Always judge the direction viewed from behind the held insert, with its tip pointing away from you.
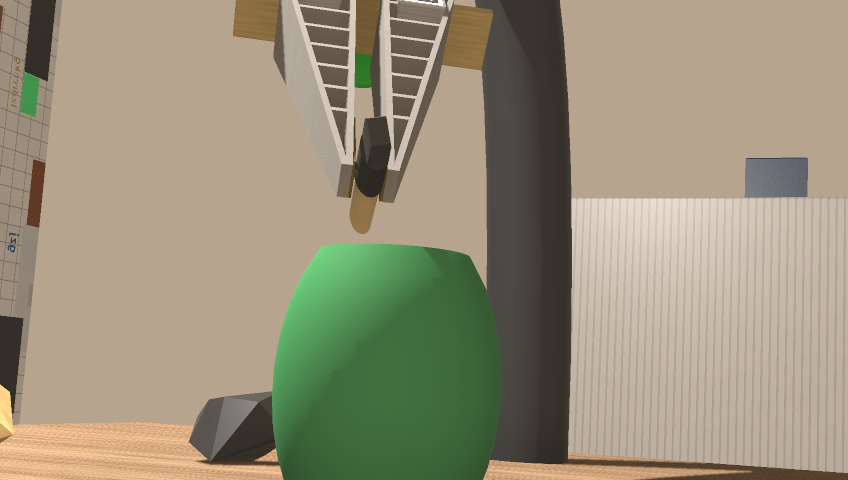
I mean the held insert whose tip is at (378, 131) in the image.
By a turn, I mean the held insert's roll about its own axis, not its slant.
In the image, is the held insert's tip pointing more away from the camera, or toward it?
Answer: Toward
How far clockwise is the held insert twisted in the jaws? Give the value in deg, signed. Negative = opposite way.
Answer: 14
